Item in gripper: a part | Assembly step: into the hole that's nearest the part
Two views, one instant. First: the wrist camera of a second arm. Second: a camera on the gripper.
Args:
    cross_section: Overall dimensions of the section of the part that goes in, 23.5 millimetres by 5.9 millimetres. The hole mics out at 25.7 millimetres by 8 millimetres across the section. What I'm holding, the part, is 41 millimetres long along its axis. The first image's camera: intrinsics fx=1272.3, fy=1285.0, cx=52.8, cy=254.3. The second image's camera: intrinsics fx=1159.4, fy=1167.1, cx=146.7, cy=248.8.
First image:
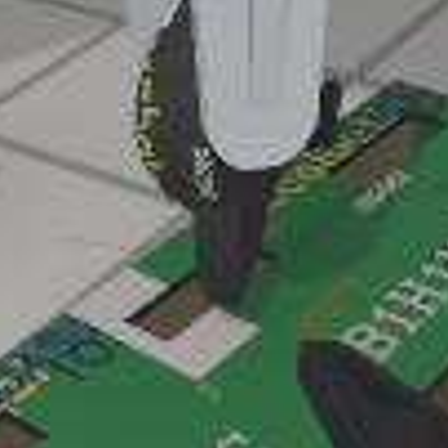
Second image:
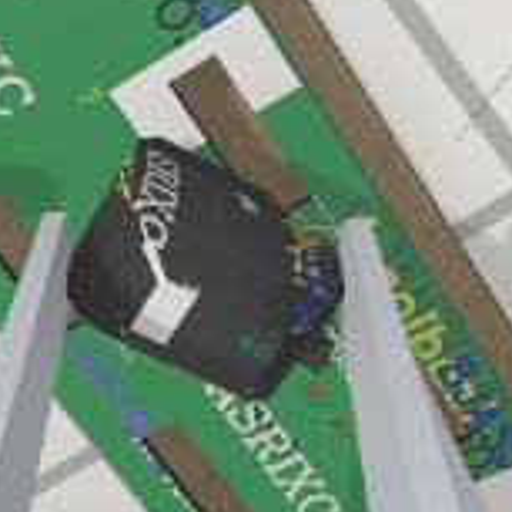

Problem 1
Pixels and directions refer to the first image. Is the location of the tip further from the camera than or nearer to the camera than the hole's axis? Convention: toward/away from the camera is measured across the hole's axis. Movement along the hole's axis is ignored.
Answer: nearer
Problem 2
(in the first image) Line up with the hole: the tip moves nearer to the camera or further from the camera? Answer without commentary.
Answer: further
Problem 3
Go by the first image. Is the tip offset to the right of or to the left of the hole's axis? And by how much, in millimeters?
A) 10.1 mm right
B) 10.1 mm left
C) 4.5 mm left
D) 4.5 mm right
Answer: D
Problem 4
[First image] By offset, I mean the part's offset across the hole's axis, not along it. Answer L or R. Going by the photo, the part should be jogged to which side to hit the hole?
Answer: L
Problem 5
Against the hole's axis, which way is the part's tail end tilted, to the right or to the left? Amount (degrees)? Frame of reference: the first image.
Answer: left, 1 deg
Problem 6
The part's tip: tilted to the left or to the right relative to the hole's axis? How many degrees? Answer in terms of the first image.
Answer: right, 1 deg
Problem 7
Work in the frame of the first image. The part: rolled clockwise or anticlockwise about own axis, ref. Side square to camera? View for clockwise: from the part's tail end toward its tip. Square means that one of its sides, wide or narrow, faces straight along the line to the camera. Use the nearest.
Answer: clockwise
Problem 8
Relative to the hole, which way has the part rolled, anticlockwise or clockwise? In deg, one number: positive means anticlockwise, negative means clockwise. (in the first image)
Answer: 27
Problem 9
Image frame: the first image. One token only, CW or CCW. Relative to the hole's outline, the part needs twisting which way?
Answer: CW
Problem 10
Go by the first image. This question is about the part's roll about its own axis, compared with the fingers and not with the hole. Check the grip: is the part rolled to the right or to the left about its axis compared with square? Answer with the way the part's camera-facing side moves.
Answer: left
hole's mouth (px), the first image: (203, 287)
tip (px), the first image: (236, 272)
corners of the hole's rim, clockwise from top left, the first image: (122, 320), (236, 236), (281, 255), (167, 343)
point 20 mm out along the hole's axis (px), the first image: (201, 163)
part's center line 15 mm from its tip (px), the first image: (234, 172)
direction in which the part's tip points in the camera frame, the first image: [0.09, 0.87, 0.48]
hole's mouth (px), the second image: (241, 142)
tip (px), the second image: (206, 176)
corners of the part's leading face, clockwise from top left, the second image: (159, 135), (267, 191), (251, 215), (145, 160)
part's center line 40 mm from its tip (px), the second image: (203, 333)
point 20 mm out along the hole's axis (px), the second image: (229, 204)
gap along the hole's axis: 4.7 mm
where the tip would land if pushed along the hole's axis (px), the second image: (209, 162)
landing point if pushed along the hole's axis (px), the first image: (236, 300)
